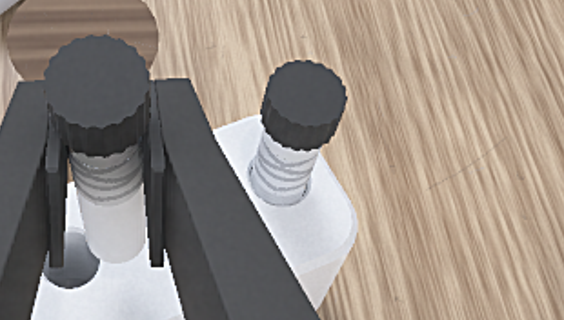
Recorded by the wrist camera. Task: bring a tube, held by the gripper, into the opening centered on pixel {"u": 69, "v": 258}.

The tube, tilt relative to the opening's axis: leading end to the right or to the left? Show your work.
Leading end at (116, 235)
50 mm back along its center line: (101, 123)
If it were straight, that would be at (117, 105)
The difference has a component of 16.8 px to the left
At about 6.42 px/mm, that's 16.8 / 6.42 = 2.6 mm
Its top leans asin(2.6 / 50) = 3° that way, so its leading end points to the right
So: right
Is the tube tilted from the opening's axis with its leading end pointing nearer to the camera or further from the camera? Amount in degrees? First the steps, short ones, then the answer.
If it were straight, the tube would be seen about 23° from end-on
It's seen about 20° from end-on
Its top leans 23 - 20 = 3° nearer to the camera, so its leading end points further from the camera
So: further, 3°
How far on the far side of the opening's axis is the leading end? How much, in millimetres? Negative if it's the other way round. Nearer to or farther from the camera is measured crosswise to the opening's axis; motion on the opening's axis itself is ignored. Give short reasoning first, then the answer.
Leading end at (116, 235), opening at (69, 258)
Gap along the axis ≈ 12.2 mm
Pushed straight in, it lands at (116, 258)
Its miss has a component of 2.8 px nearer to the camera
Scale that way ≈ 4.49 px/mm
Offset = 2.8 / 4.49 = 0.6 mm
So: -0.6
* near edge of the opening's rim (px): (70, 287)
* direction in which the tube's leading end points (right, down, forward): [0.08, 0.54, 0.84]
